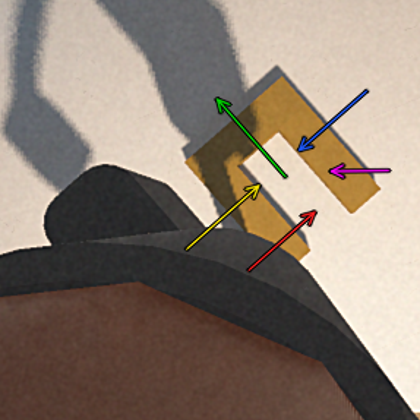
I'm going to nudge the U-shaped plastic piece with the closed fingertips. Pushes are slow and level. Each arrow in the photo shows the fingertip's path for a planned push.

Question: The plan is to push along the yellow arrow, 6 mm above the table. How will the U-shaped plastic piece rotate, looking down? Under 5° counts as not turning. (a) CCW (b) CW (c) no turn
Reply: c
